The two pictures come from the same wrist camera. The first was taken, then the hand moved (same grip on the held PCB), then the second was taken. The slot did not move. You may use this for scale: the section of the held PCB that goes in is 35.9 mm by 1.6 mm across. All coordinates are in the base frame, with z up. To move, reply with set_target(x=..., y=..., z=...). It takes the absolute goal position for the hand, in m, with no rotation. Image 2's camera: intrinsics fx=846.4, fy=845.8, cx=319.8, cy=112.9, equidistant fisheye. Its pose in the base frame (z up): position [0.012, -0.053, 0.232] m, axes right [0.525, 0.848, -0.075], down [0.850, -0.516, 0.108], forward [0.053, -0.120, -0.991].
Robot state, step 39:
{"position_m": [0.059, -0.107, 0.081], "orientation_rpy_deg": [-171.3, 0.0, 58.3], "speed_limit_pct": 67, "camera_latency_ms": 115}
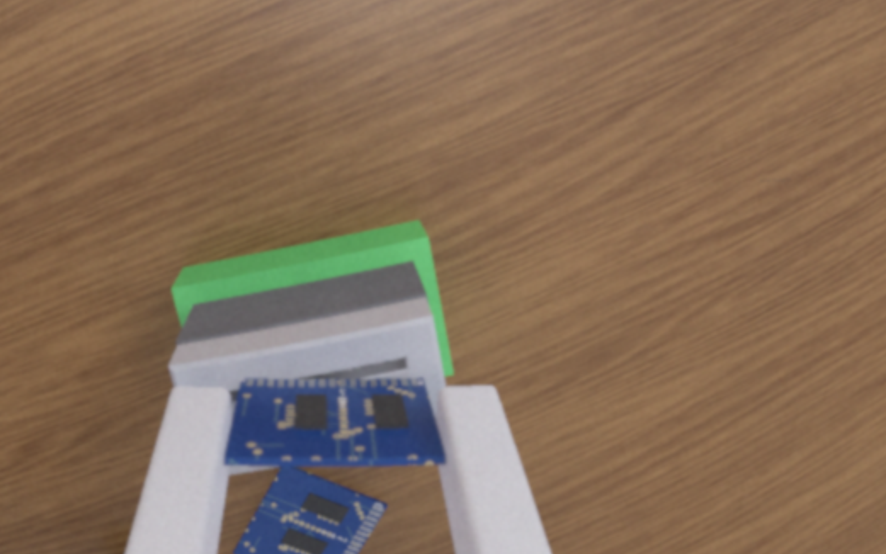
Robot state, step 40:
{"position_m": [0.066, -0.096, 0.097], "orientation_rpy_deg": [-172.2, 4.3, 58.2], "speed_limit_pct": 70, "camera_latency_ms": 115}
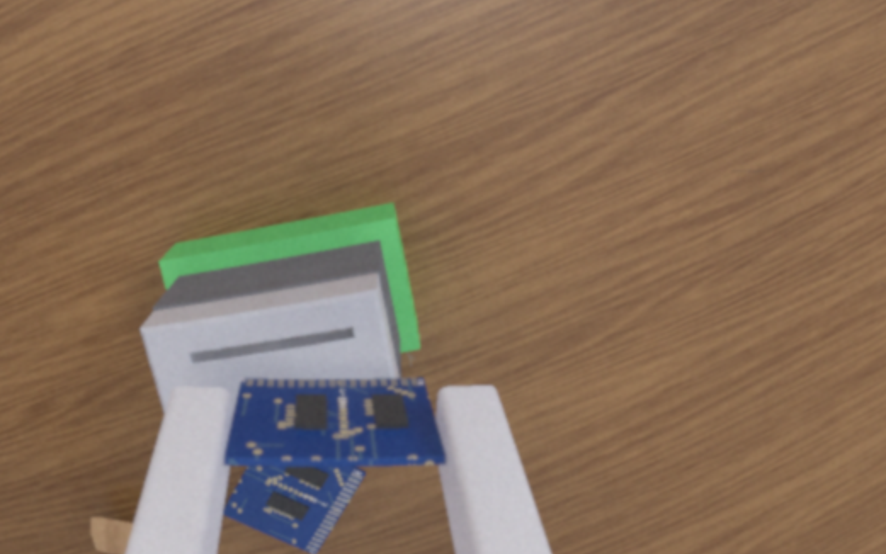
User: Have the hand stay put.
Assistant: set_target(x=0.066, y=-0.096, z=0.097)
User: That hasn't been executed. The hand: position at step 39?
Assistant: [0.059, -0.107, 0.081]
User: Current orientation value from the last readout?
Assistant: [-172.2, 4.3, 58.2]
